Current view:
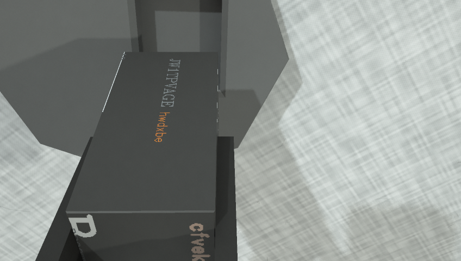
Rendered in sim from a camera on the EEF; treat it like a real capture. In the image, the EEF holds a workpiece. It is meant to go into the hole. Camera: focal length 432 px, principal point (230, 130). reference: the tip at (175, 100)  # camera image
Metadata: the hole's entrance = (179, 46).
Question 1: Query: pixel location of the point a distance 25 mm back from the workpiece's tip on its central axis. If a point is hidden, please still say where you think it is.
(167, 156)

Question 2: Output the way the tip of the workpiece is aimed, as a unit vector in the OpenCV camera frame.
[-0.01, -0.62, 0.78]

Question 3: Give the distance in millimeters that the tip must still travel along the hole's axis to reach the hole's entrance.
23.5 mm

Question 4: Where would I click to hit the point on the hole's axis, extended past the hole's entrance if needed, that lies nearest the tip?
(172, 78)

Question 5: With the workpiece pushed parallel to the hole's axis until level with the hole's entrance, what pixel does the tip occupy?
(181, 65)

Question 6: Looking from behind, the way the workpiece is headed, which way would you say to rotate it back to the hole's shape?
Clockwise.

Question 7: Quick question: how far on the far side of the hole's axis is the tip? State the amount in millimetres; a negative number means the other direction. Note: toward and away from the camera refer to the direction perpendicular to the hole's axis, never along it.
+6.8

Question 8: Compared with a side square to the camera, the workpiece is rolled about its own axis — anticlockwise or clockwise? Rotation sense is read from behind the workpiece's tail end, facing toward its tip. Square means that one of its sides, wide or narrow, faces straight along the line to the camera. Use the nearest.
anticlockwise

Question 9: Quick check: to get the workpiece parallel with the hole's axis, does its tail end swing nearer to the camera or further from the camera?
nearer
